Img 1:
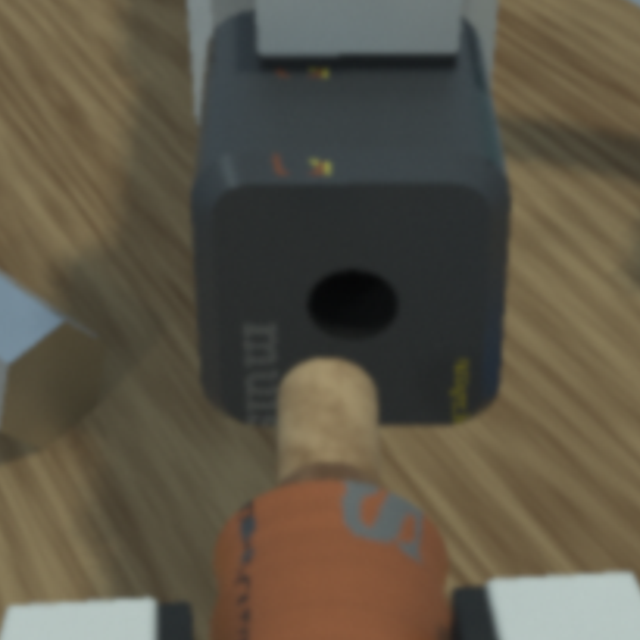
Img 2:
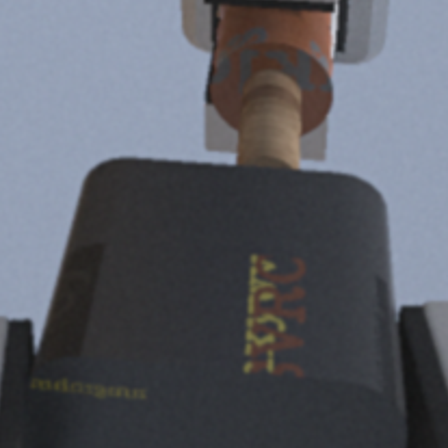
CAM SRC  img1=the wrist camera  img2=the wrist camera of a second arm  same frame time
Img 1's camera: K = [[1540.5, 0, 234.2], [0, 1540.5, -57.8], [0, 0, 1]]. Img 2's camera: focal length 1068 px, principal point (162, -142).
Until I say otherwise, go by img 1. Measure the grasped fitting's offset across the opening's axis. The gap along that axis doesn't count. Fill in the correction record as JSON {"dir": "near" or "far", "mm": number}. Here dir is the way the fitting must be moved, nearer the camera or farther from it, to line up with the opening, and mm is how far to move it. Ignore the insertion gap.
{"dir": "far", "mm": 2.8}

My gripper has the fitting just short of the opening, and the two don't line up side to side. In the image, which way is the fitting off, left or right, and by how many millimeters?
Left, 2.4 mm

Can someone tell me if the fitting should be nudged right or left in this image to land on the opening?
It should be nudged right.

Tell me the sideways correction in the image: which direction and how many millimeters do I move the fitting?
Right, 2.4 mm
